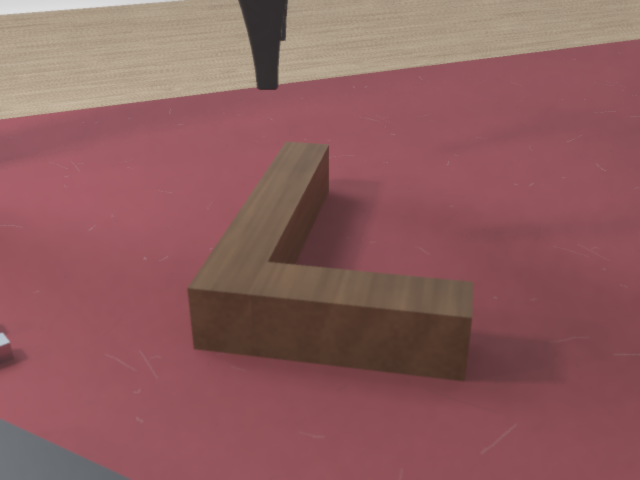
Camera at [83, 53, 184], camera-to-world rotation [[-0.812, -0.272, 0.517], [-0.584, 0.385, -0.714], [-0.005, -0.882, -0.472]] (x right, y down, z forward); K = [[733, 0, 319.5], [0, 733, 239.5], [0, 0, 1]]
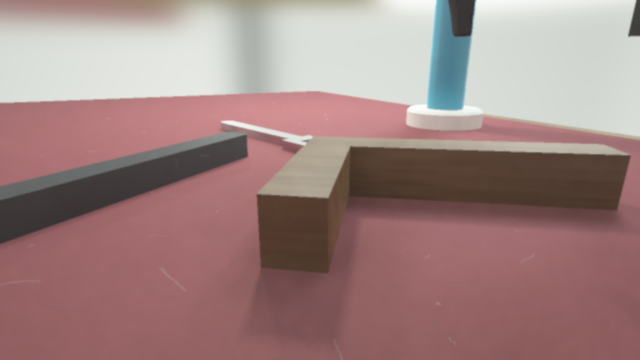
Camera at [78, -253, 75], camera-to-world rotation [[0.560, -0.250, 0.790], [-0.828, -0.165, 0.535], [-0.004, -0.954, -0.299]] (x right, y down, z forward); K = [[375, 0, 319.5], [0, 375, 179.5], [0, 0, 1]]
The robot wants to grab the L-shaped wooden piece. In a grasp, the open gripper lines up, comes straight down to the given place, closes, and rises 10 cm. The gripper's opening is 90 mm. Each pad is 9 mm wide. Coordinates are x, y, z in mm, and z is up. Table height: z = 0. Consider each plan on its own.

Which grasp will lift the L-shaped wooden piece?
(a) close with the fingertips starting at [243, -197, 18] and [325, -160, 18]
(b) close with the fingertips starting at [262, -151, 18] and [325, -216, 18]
(a)

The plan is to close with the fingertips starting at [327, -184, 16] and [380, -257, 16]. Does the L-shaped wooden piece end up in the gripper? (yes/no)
no

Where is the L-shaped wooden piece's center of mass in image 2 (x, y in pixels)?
[410, 177]

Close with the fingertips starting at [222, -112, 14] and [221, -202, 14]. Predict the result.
It swings in the fingers, since they grip too far from its center of mass.

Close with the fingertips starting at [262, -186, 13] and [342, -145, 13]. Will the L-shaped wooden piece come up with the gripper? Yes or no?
Yes

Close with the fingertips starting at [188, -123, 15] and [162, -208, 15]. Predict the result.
It slips out as the fingers close.

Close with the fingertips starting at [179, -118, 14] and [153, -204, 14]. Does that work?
No

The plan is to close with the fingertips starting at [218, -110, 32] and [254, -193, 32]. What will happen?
The fingers miss it, and close on air.
